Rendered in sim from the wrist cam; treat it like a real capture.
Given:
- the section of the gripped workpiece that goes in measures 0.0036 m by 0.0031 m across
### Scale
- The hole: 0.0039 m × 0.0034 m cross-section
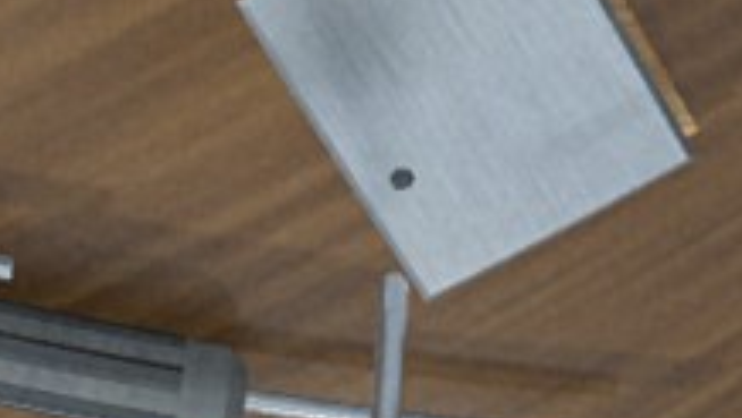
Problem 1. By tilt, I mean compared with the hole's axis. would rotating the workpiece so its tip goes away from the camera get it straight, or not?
yes
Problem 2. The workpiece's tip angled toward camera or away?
toward
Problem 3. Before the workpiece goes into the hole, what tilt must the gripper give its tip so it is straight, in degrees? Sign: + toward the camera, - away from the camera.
-2°
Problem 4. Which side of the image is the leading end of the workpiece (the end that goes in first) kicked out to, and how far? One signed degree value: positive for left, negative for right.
-4°
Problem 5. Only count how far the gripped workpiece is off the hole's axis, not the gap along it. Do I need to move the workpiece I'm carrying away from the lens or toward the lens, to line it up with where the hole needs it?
I need to move it toward the lens.
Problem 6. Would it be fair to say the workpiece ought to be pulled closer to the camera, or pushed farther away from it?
pulled
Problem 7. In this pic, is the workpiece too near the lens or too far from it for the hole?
Too far
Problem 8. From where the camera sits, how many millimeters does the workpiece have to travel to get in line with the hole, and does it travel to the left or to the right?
2.4 mm, to the right
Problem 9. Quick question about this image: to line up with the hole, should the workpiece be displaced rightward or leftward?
It should be displaced rightward.
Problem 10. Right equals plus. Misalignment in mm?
-2.4 mm
